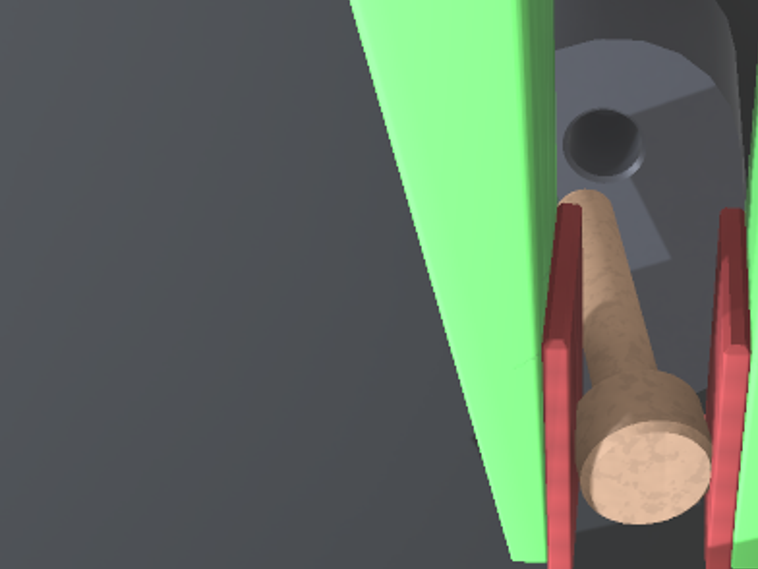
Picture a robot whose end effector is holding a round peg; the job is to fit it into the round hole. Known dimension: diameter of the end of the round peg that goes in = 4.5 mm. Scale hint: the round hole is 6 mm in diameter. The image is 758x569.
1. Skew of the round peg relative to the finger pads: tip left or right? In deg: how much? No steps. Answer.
Left, 11°
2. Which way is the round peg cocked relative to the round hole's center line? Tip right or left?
Left
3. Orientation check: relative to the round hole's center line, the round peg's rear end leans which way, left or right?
Right
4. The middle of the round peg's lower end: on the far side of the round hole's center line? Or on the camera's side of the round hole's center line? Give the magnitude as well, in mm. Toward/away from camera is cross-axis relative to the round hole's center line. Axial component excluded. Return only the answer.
Camera's side, 1 mm
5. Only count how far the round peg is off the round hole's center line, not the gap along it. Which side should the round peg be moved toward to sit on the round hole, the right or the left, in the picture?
right
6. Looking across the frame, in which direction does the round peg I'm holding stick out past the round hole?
To the left.
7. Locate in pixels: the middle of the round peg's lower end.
(583,215)
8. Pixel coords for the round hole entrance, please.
(604,146)
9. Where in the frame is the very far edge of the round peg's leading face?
(581,240)
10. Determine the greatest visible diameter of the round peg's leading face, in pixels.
59 px
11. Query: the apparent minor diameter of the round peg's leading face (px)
51 px
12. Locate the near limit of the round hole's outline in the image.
(607,112)
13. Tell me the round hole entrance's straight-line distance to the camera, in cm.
12.5 cm
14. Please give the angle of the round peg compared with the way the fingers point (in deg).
90°
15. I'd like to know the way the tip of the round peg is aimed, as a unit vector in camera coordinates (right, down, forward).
[-0.15, -0.72, 0.68]
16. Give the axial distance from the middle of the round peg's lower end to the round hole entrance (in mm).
11 mm
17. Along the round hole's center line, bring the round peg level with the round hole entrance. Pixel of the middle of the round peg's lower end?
(590,138)
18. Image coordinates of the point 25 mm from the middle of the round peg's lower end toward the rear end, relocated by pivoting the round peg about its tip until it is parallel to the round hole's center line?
(564,428)
